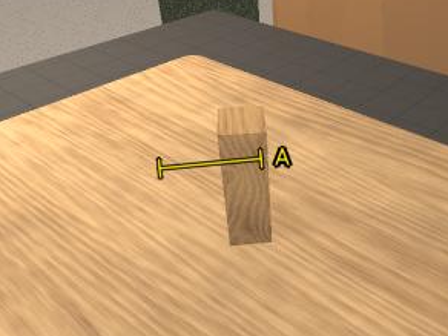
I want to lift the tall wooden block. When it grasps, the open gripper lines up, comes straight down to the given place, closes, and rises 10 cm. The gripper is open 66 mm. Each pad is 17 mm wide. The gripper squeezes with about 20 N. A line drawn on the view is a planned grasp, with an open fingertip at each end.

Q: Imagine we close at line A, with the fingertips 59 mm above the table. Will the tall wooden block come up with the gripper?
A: No
